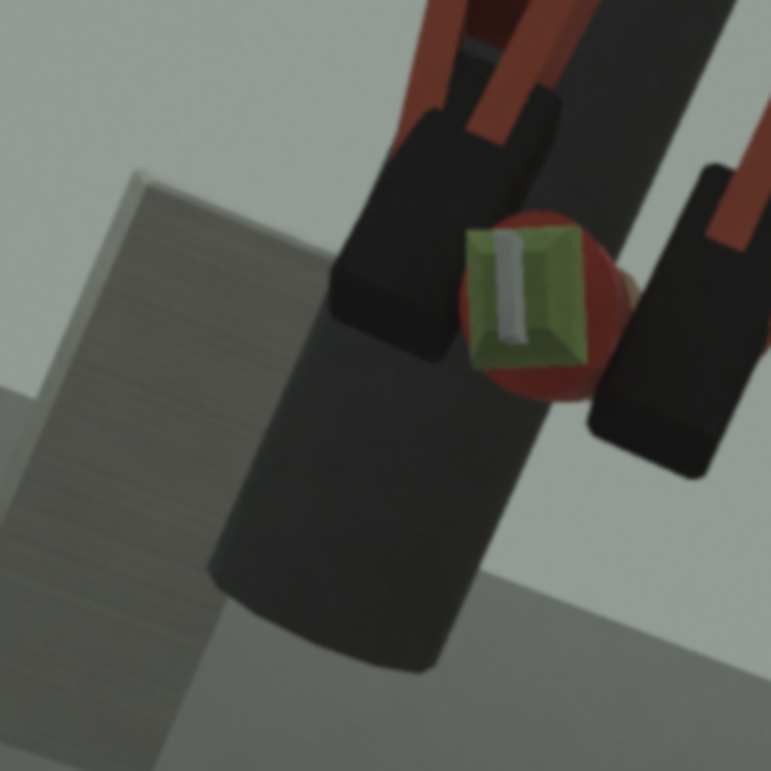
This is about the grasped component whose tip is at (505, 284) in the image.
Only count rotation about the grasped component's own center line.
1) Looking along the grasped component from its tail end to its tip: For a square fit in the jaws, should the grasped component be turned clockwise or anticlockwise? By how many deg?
Anticlockwise, 27°
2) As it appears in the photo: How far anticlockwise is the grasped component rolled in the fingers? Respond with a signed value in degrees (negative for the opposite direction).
27
